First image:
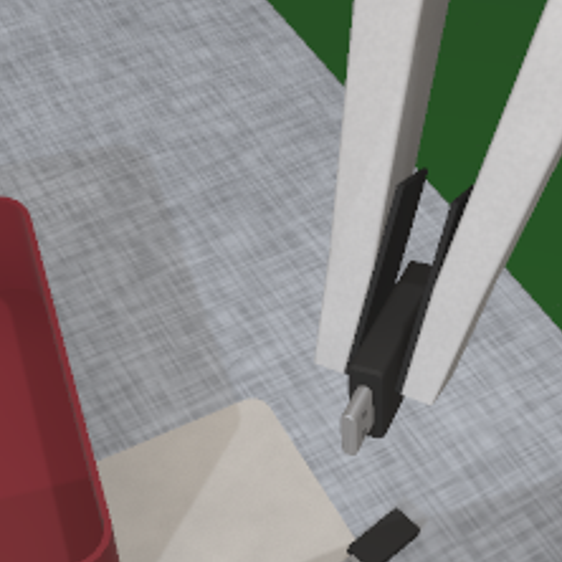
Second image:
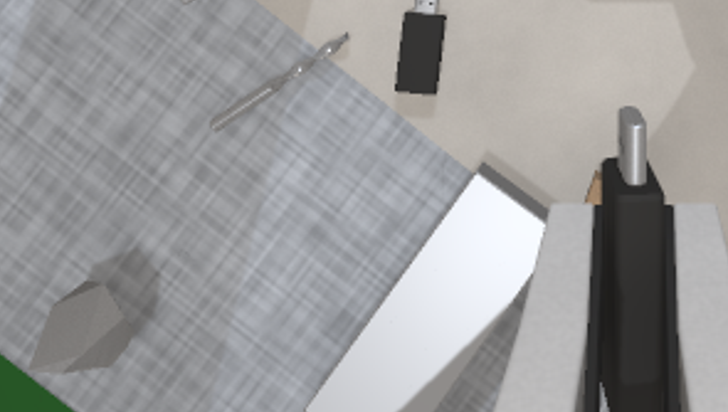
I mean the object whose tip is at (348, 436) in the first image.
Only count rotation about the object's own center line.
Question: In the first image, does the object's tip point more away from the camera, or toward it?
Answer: Toward
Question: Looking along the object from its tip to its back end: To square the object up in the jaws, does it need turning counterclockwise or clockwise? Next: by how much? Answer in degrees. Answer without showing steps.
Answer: Clockwise, 9°
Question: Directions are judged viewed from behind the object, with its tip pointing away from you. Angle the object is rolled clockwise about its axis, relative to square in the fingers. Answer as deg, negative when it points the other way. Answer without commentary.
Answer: 9
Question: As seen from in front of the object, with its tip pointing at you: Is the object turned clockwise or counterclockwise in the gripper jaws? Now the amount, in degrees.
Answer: Counterclockwise, 9°
